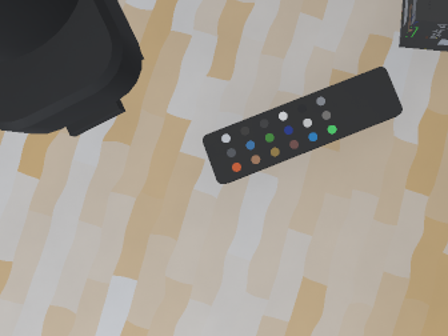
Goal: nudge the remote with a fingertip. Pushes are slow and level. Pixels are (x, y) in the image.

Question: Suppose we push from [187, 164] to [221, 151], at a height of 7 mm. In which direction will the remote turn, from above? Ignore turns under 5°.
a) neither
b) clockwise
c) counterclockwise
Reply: a
